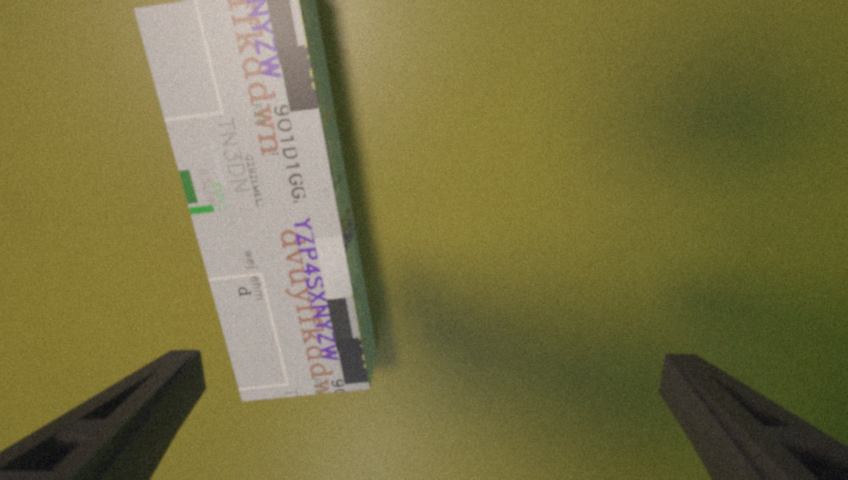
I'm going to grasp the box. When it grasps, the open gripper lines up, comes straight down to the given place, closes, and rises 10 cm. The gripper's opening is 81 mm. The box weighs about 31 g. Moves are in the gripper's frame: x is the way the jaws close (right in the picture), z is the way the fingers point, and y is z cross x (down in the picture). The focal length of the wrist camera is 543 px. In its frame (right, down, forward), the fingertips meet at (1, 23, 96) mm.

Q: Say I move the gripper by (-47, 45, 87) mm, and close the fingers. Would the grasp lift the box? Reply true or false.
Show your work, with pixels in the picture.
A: Open fingertips: (186, 341) and (412, 343)
Their height above the table: 7 mm
Way in: clear.
The fingers overlap it by 17 mm from their tips.
Width at the pads: 43 mm
Once gripped, the pads press on it about 5° from head-on.
Weight: about 31 g
Center of mass: (276, 209), 51 mm horizontally from the middle of where it's gripped
The pads can hold that.
Answer: true

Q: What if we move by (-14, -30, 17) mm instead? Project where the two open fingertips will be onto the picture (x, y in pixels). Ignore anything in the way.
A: (146, 179) and (574, 181)

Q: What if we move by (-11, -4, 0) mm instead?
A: (138, 348) and (600, 352)

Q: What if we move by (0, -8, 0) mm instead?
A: (197, 328) and (668, 331)

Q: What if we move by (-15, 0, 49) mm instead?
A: (221, 265) and (529, 267)

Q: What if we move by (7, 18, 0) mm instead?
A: (252, 452) and (684, 457)

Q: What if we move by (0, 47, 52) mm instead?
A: (295, 408) and (568, 410)

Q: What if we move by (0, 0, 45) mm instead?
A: (274, 271) and (590, 273)
